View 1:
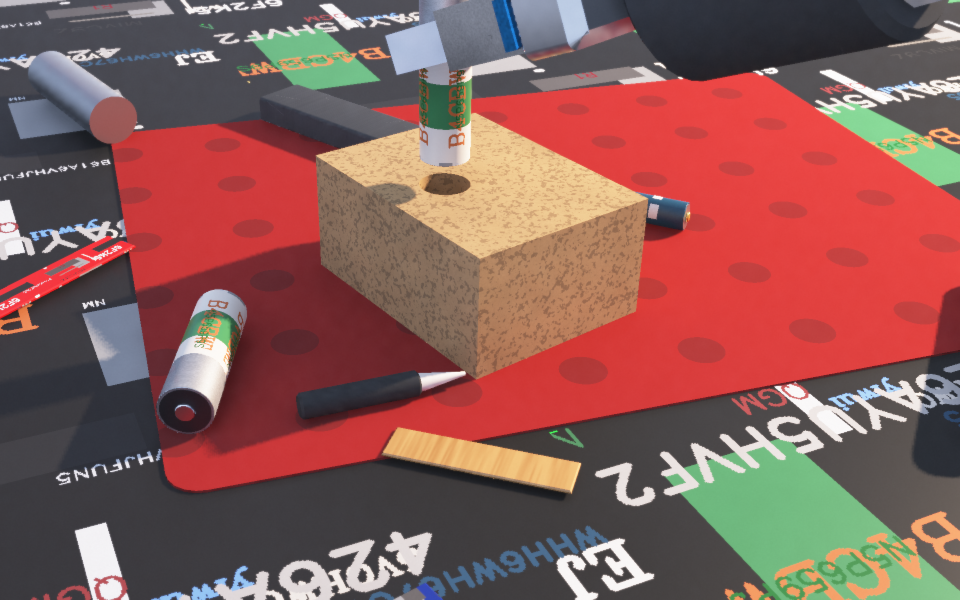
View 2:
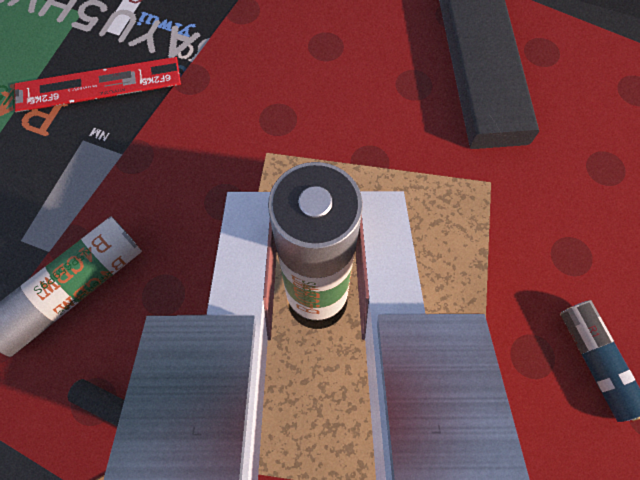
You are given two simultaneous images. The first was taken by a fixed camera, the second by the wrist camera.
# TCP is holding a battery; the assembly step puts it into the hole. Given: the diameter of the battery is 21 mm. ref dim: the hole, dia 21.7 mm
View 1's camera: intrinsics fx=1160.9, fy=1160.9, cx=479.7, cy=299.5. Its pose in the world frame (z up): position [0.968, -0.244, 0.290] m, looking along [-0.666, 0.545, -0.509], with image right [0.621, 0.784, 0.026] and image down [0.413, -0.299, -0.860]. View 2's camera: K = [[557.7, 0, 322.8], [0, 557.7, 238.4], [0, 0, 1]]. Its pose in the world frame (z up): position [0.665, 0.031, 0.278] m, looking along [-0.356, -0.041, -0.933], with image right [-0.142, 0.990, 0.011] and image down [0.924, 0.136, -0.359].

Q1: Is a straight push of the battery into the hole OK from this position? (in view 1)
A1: Yes. It's lined up and straight, so push it straight in.
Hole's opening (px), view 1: (444, 183)
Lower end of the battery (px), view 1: (444, 156)
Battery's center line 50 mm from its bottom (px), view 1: (445, 39)
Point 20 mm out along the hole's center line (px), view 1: (445, 139)
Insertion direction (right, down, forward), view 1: [-0.03, 0.86, 0.51]
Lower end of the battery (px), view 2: (316, 289)
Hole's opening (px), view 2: (317, 299)
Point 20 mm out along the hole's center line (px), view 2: (317, 283)
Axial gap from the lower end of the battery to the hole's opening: 12.3 mm
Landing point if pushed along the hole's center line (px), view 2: (316, 298)
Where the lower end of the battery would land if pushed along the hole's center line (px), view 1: (444, 183)
